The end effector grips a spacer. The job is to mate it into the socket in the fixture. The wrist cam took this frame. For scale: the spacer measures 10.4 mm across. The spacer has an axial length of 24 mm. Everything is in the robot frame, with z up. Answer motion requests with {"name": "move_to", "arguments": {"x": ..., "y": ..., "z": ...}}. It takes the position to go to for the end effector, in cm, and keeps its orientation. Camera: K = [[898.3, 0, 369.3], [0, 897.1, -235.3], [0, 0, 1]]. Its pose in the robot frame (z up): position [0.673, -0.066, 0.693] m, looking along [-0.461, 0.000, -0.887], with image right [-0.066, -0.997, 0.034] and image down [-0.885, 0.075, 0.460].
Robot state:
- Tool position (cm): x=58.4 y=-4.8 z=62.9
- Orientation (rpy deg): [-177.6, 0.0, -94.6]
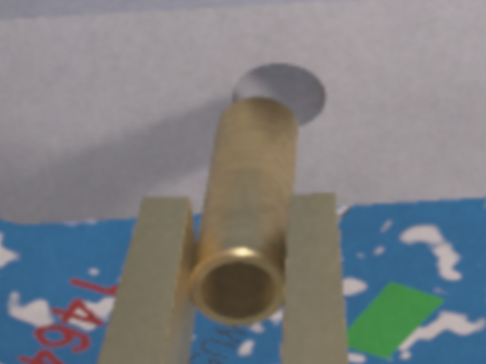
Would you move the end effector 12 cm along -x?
{"name": "move_to", "arguments": {"x": 46.4, "y": -4.8, "z": 62.9}}
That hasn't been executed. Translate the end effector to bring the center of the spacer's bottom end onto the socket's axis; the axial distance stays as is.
{"name": "move_to", "arguments": {"x": 58.7, "y": -5.1, "z": 62.9}}
